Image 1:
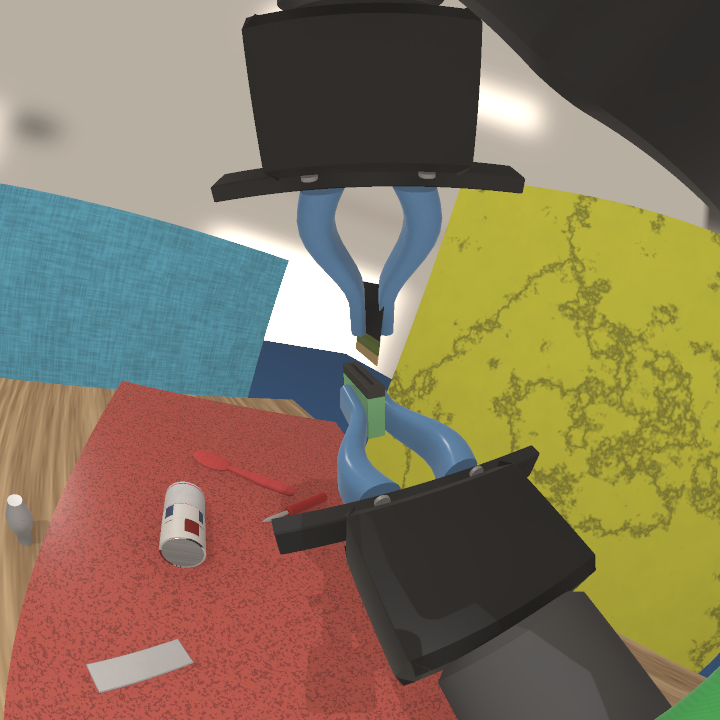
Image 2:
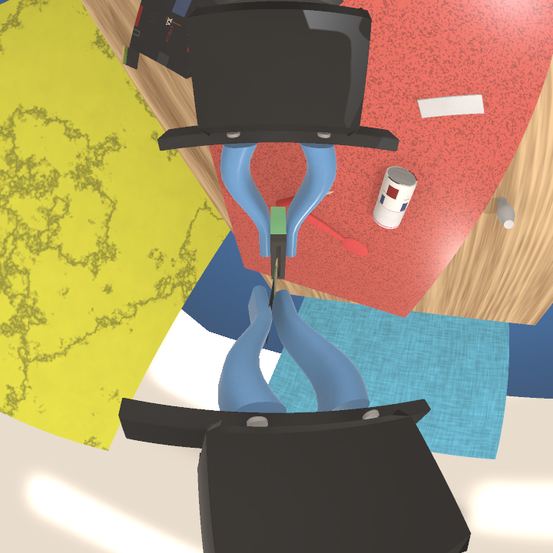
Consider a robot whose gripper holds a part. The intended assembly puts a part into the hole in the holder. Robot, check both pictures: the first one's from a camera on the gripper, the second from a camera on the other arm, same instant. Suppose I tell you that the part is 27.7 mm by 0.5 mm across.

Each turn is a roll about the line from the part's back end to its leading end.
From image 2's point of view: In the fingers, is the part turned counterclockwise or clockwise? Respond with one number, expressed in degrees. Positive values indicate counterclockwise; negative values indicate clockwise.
19
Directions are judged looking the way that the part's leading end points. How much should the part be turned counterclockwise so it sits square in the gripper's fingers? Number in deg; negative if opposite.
-19
